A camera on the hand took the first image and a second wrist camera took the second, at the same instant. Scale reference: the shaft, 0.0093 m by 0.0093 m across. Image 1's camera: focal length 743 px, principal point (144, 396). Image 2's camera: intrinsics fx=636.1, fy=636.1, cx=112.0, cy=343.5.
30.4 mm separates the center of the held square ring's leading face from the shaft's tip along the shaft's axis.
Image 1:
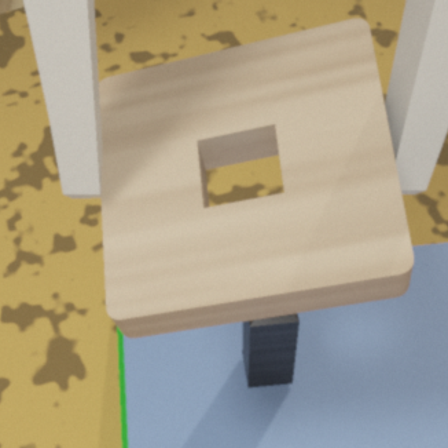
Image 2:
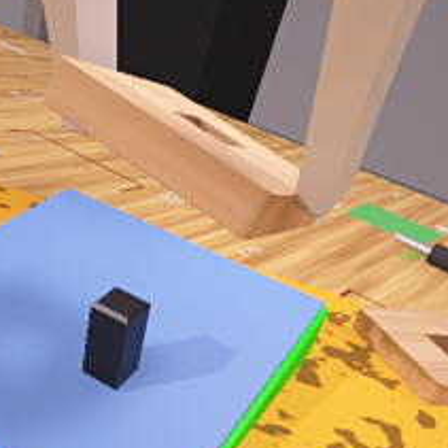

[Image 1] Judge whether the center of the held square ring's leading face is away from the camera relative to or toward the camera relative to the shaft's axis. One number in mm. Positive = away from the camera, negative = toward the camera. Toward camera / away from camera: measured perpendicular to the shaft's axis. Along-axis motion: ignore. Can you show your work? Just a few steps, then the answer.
Image 1: leading end at (246, 194), shaft at (271, 303)
Image 2: leading end at (189, 169), shaft at (121, 301)
Let g be the gap along the axis, d the offset away from image 1's camera, and s the offset to the right in image 1
s ≈ -5.1 mm
In image 1 it looks 16.4 mm out along the axis: 0.69 g + 0.72 d + 0.02 s = 16.4
In image 2 it looks 25.7 mm out along the axis: 0.8 g - 0.47 d + 0.36 s = 25.7
Solving: g = 30.6 mm, d = -6.4 mm
Answer: -6.4
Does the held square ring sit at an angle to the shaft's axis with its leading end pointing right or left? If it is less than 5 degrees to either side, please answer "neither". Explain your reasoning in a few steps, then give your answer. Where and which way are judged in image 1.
Leading end at (246, 194)
10 mm back along its center line: (237, 156)
If it were straight, that would be at (247, 137)
The difference has a component of 8.9 px left
At about 7.05 px/mm, that's 8.9 / 7.05 = 1.3 mm
Its rear end leans asin(1.3 / 10) = 7° that way, so its leading end points right
Answer: right
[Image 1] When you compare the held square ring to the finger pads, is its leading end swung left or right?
right
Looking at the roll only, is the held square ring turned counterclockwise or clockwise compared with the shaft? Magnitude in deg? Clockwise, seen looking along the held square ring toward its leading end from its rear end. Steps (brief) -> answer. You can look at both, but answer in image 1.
Across its leading end, its midline runs from (115, 219) to (387, 167)
Matched to the shaft, that would run from (116, 225) to (386, 161)
So it's rolled about 3° clockwise
Answer: 3 degrees clockwise
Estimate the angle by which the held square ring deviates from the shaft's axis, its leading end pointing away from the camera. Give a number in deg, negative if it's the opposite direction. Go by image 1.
20
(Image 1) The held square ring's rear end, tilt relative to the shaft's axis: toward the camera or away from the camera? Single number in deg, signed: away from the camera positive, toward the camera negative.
-20
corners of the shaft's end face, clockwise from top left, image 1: (248, 290), (287, 286), (294, 315), (253, 319)
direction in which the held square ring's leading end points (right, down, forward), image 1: [0.25, 0.29, 0.92]
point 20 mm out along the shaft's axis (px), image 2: (136, 218)
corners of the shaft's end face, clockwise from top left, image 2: (96, 302), (116, 286), (146, 301), (127, 318)
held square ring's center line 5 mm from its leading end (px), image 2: (203, 143)
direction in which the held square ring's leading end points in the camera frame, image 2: [-0.44, 0.77, 0.46]
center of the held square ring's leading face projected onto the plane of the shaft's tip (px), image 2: (159, 302)
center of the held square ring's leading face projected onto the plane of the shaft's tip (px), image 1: (243, 327)
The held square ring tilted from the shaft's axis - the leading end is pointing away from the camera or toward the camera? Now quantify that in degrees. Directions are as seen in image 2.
13 degrees toward
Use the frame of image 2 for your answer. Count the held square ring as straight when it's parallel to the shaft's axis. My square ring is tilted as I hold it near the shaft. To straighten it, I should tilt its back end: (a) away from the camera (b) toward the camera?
b
